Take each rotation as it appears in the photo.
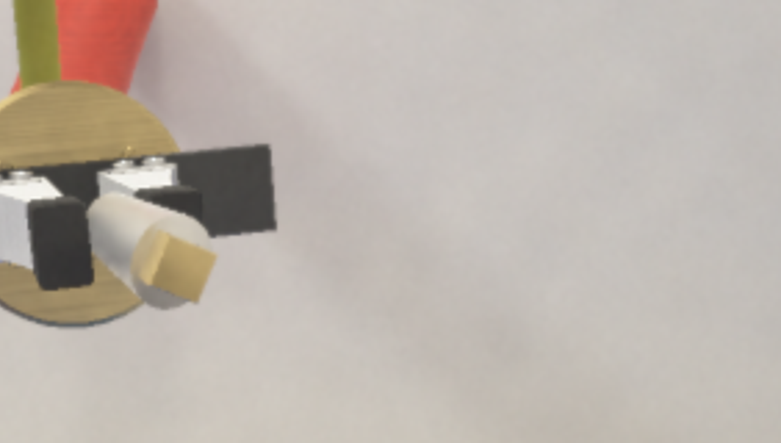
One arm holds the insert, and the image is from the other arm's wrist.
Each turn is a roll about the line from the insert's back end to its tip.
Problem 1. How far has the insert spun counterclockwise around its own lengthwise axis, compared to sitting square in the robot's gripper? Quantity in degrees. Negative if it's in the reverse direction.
-28
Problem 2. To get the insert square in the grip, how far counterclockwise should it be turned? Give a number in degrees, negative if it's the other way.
28
